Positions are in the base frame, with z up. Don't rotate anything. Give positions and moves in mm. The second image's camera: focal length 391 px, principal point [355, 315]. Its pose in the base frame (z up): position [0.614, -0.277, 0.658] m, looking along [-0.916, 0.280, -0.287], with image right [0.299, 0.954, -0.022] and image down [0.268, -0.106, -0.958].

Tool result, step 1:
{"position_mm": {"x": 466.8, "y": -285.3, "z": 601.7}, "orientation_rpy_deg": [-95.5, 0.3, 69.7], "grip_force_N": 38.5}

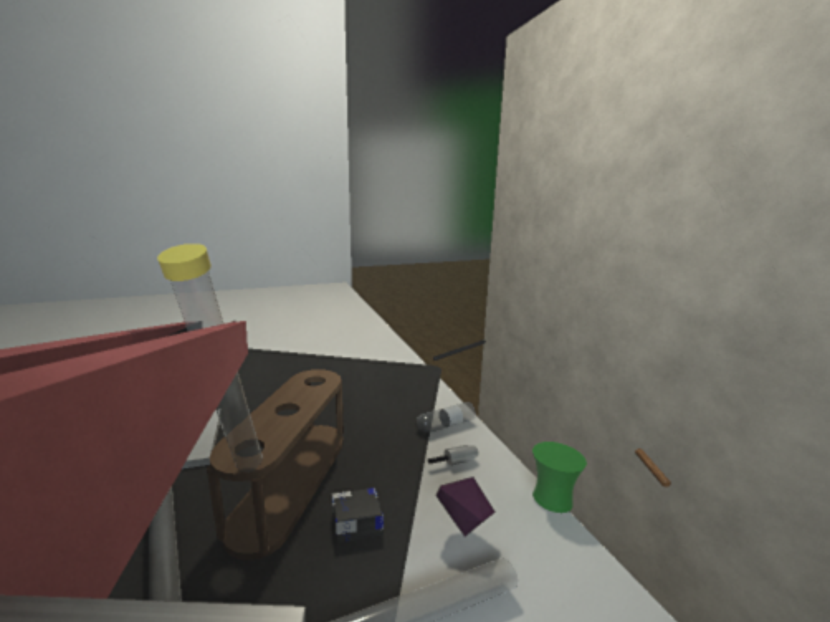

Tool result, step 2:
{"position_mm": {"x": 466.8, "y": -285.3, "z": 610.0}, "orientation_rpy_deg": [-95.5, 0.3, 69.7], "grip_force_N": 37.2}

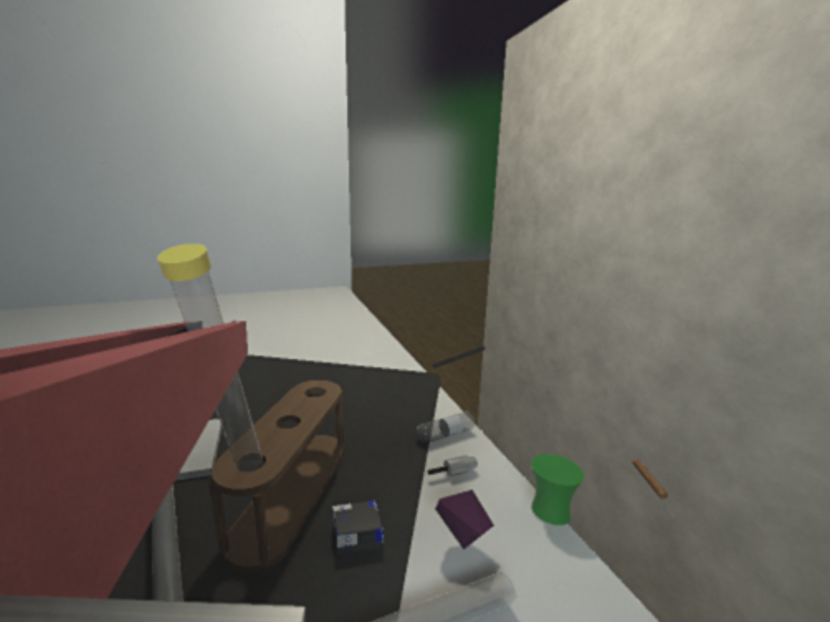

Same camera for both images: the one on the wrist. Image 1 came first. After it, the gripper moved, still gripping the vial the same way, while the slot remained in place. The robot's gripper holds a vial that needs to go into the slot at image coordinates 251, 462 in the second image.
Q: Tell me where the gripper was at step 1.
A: {"x": 466.8, "y": -285.3, "z": 601.7}

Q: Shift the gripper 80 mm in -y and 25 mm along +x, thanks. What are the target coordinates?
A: {"x": 491.8, "y": -365.3, "z": 610.0}

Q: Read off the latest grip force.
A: 37.2 N
